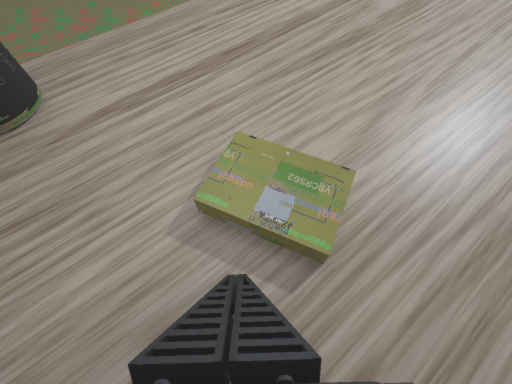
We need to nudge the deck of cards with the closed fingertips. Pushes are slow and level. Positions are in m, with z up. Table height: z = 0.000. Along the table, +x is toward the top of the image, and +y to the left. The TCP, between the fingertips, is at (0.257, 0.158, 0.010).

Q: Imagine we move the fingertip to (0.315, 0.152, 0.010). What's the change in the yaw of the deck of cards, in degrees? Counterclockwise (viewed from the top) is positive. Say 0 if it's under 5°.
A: -27

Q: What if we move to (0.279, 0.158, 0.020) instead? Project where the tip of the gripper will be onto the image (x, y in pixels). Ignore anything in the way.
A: (237, 231)

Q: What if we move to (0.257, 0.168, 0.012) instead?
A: (216, 278)
